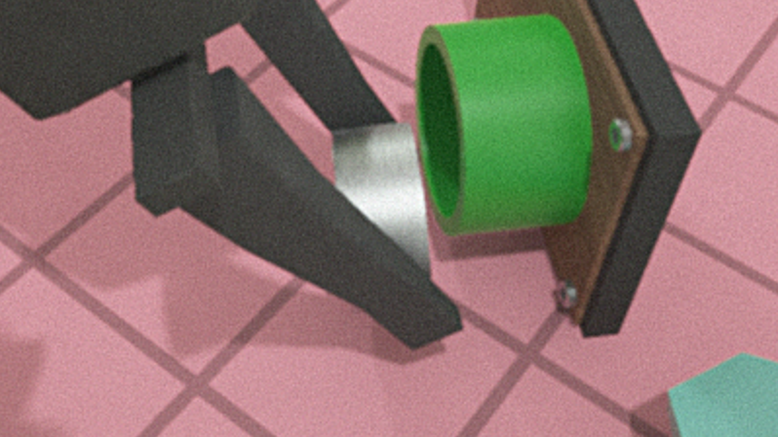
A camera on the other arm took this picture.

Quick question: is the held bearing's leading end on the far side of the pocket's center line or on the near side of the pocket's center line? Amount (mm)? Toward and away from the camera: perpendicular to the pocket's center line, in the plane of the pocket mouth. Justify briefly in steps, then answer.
Leading end at (420,212), pocket at (437,130)
Gap along the axis ≈ 8.2 mm
Pushed straight in, it lands at (456,208)
Its miss has a component of 10.0 px to the near side
Scale that way ≈ 0.98 px/mm
Offset = 10.0 / 0.98 = 10.2 mm
=> Near side, 10.2 mm
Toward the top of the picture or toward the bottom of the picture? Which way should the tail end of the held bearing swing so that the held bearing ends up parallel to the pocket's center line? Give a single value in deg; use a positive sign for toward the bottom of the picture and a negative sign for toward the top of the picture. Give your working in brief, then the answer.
Leading end at (420,212)
10 mm back along its center line: (375,217)
If it were straight, that would be at (376,217)
The difference has a component of 0.9 px toward the bottom of the picture
At about 4.52 px/mm, that's 0.9 / 4.52 = 0.2 mm
Its tail end leans asin(0.2 / 10) = 1° that way, so its leading end points toward the top of the picture
=> -1
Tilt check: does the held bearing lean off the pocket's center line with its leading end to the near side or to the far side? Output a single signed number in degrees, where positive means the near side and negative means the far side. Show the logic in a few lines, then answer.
If it were straight, the held bearing would be seen about 79° from end-on
It's seen about 87° from end-on
Its tail end leans 87 - 79 = 8° to the far side, so its leading end points to the near side
=> 8
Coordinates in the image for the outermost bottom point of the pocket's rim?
(447,218)
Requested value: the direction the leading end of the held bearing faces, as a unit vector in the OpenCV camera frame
[0.99, -0.12, -0.03]
